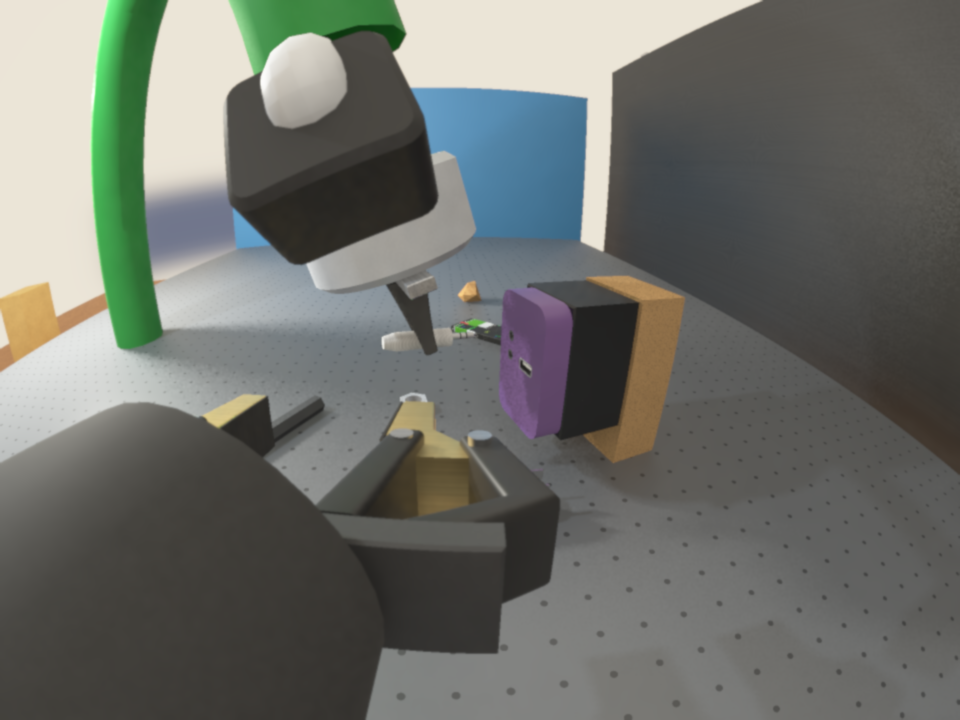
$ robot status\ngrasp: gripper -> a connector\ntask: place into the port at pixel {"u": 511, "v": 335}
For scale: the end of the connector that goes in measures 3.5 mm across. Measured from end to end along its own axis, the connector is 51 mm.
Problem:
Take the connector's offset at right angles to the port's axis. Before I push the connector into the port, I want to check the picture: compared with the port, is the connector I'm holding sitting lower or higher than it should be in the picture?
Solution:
higher
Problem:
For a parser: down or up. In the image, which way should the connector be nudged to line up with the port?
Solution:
down
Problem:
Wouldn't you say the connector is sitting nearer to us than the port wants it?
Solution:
No
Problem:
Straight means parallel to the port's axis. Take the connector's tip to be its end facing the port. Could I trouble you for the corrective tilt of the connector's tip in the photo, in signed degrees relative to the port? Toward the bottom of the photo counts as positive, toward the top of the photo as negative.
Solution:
-2°
